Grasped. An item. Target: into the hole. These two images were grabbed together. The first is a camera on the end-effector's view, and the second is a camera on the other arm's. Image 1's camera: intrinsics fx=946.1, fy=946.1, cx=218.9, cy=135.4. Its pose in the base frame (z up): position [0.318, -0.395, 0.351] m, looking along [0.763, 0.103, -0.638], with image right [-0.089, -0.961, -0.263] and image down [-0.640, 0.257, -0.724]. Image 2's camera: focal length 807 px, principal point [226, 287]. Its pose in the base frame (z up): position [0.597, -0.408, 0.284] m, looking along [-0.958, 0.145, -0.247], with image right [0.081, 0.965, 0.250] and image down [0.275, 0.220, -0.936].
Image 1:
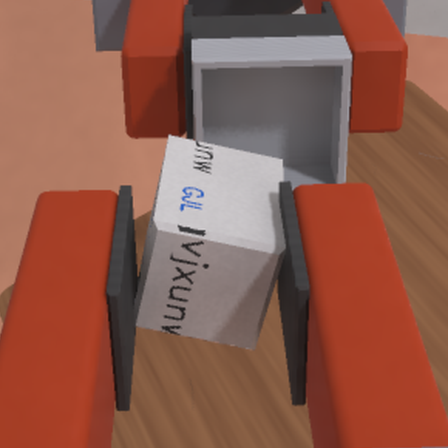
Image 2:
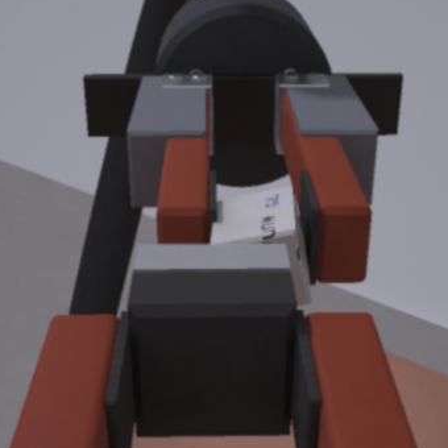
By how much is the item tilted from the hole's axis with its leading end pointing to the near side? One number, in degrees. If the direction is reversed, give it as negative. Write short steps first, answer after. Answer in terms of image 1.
Leading end at [213, 193]
20 mm back along its center line: [207, 264]
If it were straight, that would be at [216, 262]
The difference has a component of 0.9 px to the far side
At about 5.73 px/mm, that's 0.9 / 5.73 = 0.2 mm
Its rear end leans asin(0.2 / 20) = 1° that way, so its leading end points to the near side
So: 1
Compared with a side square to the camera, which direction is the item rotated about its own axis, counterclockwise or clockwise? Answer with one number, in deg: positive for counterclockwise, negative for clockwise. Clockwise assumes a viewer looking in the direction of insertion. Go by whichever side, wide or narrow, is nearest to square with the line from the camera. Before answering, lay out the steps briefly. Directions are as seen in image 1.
Across its leading end, its midline runs from [163, 182] to [263, 203]
Square to the camera, that would run from [162, 189] to [264, 197]
So it's rolled about 9° clockwise
So: -9
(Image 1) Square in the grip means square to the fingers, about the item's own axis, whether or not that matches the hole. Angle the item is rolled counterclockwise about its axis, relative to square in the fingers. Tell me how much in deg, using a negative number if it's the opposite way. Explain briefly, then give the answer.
Across its leading end, its midline runs from [163, 182] to [263, 203]
Square in the fingers, that would run from [162, 192] to [265, 193]
So it's rolled about 14° clockwise
So: -14
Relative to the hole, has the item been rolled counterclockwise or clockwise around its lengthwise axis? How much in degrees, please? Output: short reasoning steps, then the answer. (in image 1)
Across its leading end, its midline runs from [163, 182] to [263, 203]
Matched to the hole, that would run from [162, 192] to [265, 193]
So it's rolled about 14° clockwise
So: clockwise, 14 degrees
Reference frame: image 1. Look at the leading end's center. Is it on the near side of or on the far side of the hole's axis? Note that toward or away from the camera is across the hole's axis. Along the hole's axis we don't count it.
far side
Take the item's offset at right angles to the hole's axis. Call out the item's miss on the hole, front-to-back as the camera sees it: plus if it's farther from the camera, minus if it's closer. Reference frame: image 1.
+1.7 mm
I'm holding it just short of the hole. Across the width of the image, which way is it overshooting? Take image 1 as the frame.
To the left.
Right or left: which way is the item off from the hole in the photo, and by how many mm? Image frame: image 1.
Left, 10.9 mm
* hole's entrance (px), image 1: [271, 130]
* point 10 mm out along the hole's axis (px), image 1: [275, 156]
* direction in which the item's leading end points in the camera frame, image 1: [0.04, -0.46, 0.89]
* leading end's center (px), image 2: [261, 276]
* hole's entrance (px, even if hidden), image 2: [212, 306]
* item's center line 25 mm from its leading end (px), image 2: [262, 229]
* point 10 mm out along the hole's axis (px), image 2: [212, 282]
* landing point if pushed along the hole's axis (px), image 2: [266, 317]
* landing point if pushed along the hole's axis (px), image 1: [211, 145]
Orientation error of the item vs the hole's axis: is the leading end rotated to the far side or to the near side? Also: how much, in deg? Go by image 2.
near side, 1 degree
